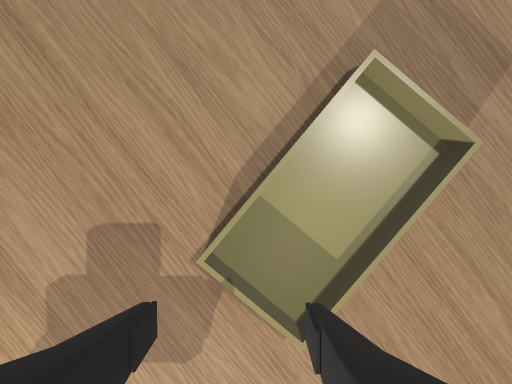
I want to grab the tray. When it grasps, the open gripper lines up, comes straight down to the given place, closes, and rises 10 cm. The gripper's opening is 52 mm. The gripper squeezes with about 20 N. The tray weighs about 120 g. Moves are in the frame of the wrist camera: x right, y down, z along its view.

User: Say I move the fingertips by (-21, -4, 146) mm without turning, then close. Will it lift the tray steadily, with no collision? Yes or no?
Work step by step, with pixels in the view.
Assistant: Open fingertips: (180, 247) and (250, 248)
Their height above the table: 19 mm
Way in: clear.
The fingers overlap it by 19 mm from their tips.
Width at the pads: 14 mm
Once gripped, the pads press on it head-on.
Weight: about 120 g
Center of mass: (331, 200), 96 mm horizontally from the middle of where it's gripped
The pads can hold that.
Answer: Yes
